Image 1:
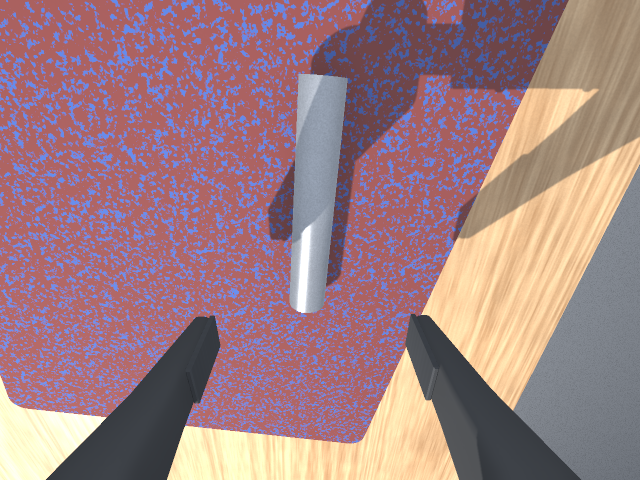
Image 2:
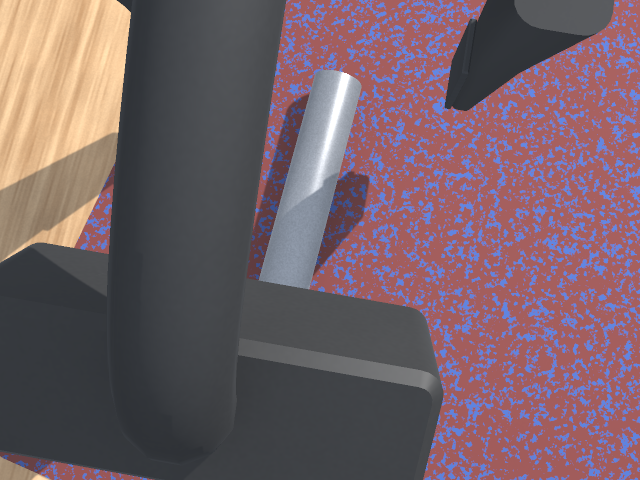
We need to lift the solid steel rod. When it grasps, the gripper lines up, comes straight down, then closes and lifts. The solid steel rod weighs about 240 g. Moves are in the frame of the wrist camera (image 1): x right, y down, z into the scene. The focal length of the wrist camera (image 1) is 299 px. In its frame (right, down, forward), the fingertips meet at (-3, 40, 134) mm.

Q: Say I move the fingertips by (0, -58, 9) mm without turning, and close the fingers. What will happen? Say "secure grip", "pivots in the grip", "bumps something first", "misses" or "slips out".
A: secure grip
